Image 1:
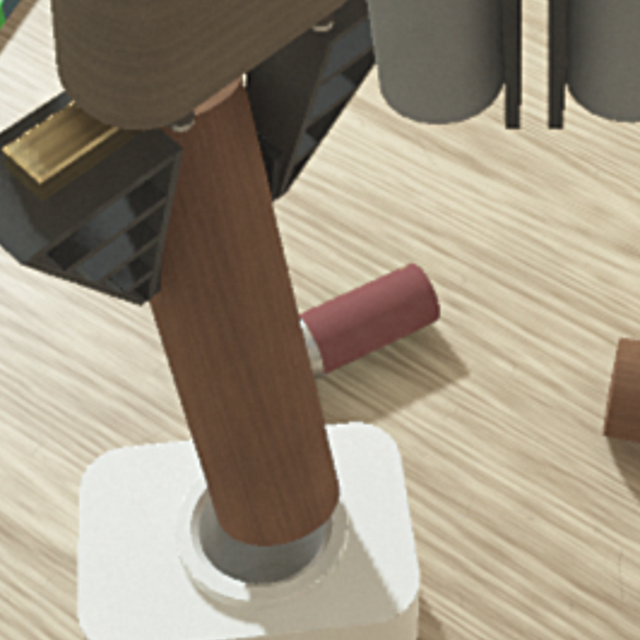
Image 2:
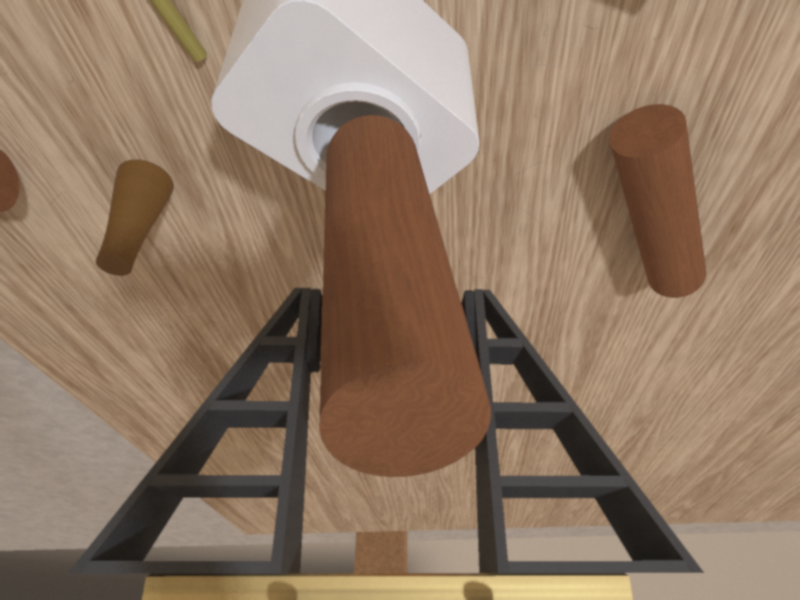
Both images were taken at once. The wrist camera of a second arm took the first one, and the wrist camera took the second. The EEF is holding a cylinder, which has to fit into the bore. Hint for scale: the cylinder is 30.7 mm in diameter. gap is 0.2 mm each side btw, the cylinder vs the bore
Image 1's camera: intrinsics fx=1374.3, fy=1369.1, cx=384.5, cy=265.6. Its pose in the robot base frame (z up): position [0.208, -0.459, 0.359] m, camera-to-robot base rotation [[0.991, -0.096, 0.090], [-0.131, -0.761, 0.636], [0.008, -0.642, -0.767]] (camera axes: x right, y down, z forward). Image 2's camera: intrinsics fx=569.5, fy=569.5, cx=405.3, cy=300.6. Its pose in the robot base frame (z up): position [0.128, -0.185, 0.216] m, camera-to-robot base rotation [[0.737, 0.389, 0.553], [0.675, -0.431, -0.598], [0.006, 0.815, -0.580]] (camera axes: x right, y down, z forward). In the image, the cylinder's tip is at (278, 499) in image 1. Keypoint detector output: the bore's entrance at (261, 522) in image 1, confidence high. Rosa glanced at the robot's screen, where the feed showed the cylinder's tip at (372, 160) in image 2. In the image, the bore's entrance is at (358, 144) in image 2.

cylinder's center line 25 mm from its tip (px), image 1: (257, 422)
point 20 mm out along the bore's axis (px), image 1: (256, 480)
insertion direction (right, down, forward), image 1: [-0.01, 0.64, 0.77]
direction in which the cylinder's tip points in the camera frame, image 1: [0.15, 0.81, 0.57]
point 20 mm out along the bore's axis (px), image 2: (355, 185)
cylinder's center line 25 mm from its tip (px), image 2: (376, 195)
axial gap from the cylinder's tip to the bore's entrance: 6.5 mm
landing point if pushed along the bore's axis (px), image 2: (372, 147)
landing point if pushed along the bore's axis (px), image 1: (279, 512)

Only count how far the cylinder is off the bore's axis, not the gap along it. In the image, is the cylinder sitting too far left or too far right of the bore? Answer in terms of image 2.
Right

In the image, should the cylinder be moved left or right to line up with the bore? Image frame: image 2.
Left

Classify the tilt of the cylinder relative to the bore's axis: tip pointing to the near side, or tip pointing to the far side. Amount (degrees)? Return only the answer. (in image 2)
17 degrees to the far side

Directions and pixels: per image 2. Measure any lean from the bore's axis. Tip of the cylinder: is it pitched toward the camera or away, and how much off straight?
Away, 17°

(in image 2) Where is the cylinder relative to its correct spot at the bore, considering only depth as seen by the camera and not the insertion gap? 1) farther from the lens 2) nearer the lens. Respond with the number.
1

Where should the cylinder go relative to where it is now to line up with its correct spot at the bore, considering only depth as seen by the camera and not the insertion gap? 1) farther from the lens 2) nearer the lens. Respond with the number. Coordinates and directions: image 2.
2

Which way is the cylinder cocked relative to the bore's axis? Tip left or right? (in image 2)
left

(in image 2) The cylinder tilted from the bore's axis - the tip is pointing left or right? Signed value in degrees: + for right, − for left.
-4

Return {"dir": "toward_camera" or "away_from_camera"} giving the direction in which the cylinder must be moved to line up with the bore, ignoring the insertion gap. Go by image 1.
{"dir": "toward_camera"}

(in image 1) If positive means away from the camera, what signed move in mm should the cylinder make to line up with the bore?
-2.2 mm
